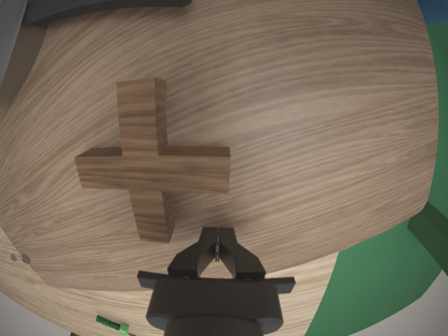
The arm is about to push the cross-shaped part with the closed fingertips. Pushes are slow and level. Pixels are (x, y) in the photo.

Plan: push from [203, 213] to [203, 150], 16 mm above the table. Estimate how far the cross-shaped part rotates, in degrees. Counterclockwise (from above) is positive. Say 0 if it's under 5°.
30
